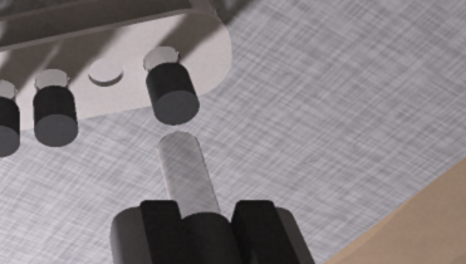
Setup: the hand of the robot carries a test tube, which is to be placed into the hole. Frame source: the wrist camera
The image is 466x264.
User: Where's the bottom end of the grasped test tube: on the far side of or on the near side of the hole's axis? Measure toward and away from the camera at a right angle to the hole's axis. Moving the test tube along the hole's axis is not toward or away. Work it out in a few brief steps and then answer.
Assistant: Tip at (177, 144), hole at (106, 72)
Gap along the axis ≈ 37.8 mm
Pushed straight in, it lands at (149, 54)
Its miss has a component of 7.6 px to the near side
Scale that way ≈ 2.73 px/mm
Offset = 7.6 / 2.73 = 2.8 mm
=> Near side
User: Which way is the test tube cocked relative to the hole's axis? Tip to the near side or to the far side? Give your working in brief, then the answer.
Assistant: If it were straight, the test tube would be seen about 45° from end-on
It's seen about 48° from end-on
Its rear end leans 48 - 45 = 3° to the far side, so its tip points to the near side
=> Near side
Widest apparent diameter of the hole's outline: 37 px
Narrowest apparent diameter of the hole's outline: 29 px
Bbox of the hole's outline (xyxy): [88, 57, 124, 86]
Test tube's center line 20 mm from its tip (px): (195, 210)
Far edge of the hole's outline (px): (109, 86)
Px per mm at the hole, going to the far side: 2.7
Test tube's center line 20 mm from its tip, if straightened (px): (196, 208)
